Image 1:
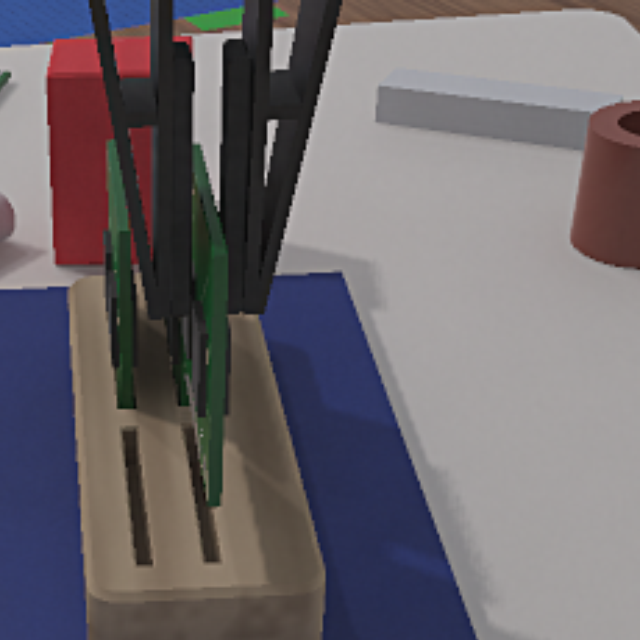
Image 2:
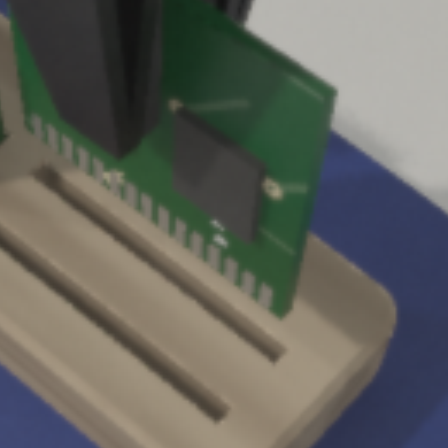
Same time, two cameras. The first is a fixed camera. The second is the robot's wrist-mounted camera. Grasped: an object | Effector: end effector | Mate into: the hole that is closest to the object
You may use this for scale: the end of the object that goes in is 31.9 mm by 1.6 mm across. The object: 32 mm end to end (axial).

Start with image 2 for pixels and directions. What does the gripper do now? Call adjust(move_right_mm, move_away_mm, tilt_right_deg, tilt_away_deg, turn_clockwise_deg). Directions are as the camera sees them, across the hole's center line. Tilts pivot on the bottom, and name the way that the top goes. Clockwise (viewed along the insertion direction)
adjust(0.2, -0.1, 0, 0, 0)
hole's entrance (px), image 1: (201, 488)
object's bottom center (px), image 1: (202, 438)
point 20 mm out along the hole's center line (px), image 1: (203, 347)
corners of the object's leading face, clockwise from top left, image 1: (184, 377), (197, 376), (221, 507), (207, 508)
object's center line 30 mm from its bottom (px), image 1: (206, 209)
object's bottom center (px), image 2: (153, 214)
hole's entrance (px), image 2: (154, 256)
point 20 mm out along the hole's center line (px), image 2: (155, 135)
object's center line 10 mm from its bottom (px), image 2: (153, 152)
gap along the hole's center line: 7.3 mm
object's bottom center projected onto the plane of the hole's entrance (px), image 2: (153, 255)
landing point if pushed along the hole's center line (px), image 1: (201, 487)
